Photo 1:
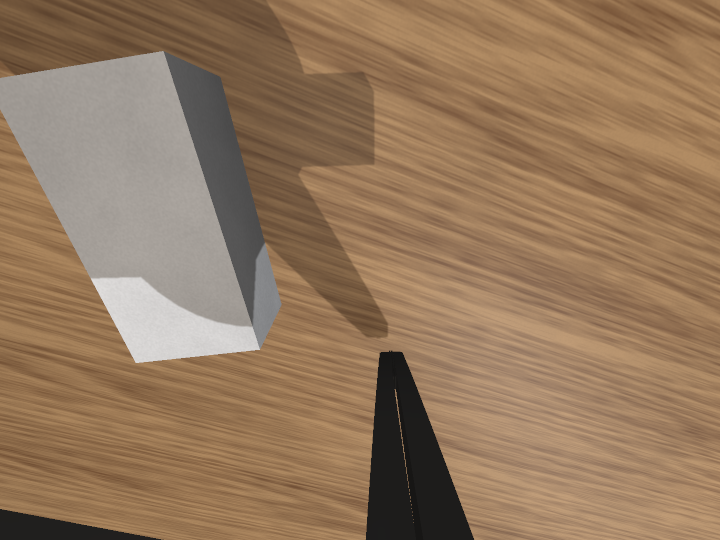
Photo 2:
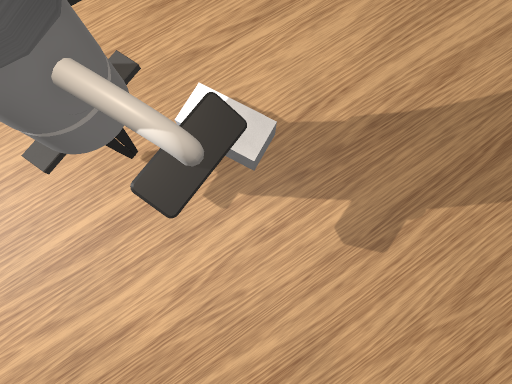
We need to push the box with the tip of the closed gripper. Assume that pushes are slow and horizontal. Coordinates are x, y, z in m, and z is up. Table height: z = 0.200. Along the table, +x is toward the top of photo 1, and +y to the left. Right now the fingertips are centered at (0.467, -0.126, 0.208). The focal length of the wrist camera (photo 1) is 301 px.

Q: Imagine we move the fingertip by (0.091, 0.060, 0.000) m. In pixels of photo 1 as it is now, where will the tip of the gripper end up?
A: (195, 104)

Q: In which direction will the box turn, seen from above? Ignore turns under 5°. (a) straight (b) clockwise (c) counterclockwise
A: c

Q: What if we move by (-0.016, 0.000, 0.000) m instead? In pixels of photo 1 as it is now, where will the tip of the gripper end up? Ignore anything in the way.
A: (389, 386)

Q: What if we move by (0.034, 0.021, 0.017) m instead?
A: (332, 304)
